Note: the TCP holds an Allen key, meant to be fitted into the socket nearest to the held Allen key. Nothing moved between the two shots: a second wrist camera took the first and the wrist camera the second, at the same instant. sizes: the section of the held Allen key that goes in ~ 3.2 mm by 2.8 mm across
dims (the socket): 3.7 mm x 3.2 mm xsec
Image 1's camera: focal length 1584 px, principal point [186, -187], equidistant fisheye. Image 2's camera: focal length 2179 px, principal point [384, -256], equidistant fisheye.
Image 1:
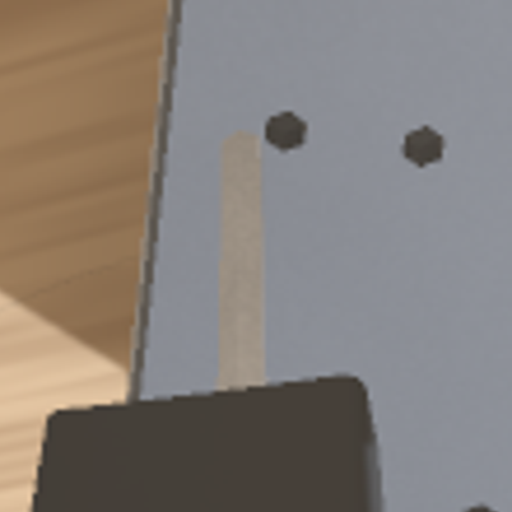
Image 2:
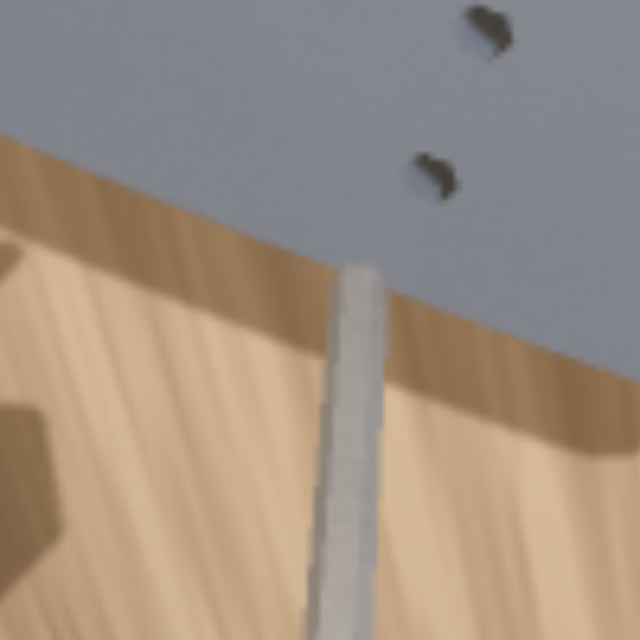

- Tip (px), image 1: [242, 145]
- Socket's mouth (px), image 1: [285, 131]
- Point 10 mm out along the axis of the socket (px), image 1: [282, 186]
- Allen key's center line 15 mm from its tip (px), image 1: [242, 279]
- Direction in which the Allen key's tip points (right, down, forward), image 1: [0.03, -0.43, 0.90]
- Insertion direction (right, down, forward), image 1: [0.08, -0.21, 0.97]
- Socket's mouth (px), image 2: [429, 178]
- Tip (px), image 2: [360, 282]
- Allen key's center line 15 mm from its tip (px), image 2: [348, 468]
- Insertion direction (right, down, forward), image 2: [0.26, -0.42, 0.87]
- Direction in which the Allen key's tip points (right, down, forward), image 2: [0.03, -0.43, 0.90]
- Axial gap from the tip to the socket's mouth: 6.8 mm
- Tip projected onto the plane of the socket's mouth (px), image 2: [390, 210]
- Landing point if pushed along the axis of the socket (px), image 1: [246, 109]
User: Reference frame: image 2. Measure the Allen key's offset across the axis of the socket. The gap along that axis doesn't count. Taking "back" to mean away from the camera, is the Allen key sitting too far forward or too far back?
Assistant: too far back
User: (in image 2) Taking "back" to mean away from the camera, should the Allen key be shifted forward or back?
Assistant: forward
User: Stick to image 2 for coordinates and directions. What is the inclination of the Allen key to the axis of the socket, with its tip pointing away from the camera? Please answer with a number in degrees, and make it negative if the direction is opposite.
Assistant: +5
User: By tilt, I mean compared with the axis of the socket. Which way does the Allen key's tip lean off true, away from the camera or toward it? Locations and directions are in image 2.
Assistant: Away
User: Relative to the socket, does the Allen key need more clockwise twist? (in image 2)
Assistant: Yes.
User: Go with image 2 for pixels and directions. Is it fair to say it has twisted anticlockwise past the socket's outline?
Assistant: Yes
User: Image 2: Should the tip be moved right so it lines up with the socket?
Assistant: Yes
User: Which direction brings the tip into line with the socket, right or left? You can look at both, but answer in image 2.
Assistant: Right
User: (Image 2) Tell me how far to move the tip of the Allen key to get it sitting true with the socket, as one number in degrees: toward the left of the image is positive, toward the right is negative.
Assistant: -12°
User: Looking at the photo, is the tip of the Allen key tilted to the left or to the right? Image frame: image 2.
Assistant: To the left.
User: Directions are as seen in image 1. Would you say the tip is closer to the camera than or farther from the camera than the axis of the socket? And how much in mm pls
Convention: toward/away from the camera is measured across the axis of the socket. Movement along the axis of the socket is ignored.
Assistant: 1.6 mm closer
